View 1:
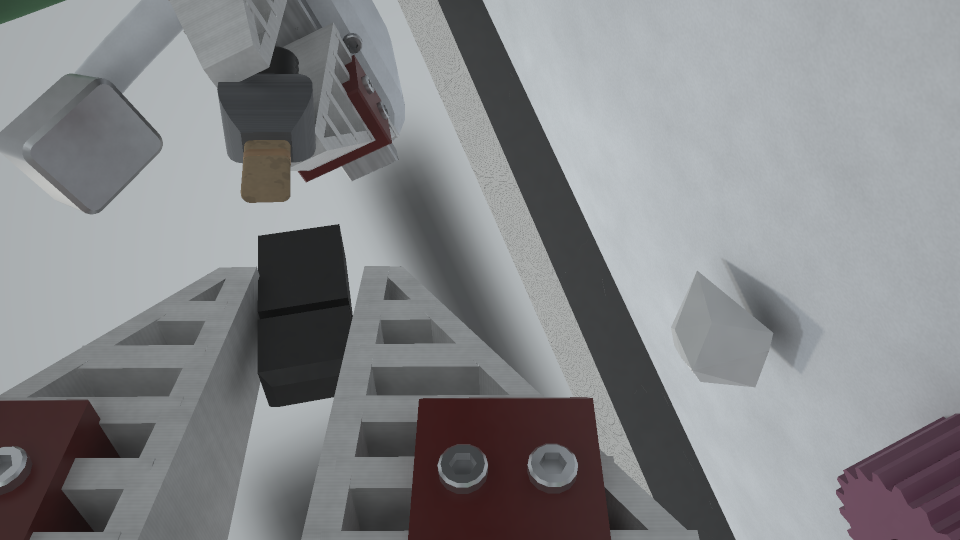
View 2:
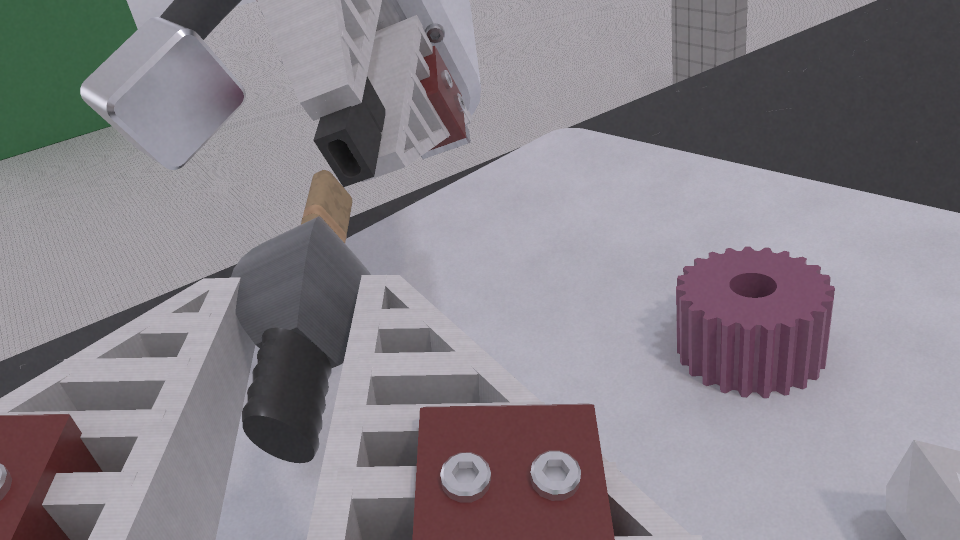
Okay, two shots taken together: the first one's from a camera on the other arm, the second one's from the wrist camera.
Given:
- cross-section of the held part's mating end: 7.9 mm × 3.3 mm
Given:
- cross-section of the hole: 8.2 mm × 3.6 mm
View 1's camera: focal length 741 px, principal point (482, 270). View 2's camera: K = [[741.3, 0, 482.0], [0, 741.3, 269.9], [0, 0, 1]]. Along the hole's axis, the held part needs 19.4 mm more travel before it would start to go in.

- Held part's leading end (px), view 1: (265, 194)
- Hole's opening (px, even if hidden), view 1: (303, 247)
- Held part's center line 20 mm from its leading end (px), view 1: (268, 129)
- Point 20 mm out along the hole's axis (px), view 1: (298, 166)
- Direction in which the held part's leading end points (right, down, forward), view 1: [0.18, 0.68, -0.71]
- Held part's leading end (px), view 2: (333, 188)
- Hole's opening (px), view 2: (344, 158)
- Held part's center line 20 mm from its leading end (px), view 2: (314, 275)
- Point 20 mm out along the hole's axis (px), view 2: (328, 226)
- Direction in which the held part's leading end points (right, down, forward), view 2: [-0.02, -0.69, 0.73]
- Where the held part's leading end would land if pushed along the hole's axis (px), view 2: (348, 124)
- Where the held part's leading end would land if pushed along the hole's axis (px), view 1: (266, 275)
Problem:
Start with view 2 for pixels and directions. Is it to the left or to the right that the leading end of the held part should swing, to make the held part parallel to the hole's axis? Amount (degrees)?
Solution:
1° right
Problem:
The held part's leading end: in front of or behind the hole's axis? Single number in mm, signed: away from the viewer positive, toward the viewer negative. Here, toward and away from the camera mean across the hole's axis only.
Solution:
-7.4
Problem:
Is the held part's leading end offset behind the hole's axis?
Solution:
No
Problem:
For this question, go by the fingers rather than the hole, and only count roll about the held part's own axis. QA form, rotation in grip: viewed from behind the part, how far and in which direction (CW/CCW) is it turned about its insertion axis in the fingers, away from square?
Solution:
28° CCW
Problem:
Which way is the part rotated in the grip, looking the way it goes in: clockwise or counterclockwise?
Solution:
counterclockwise
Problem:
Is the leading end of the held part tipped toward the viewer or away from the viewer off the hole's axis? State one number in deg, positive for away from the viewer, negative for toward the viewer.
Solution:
-1
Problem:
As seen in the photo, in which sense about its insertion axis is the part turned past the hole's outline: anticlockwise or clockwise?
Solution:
anticlockwise
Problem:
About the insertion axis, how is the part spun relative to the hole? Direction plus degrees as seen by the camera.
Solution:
CCW 7°
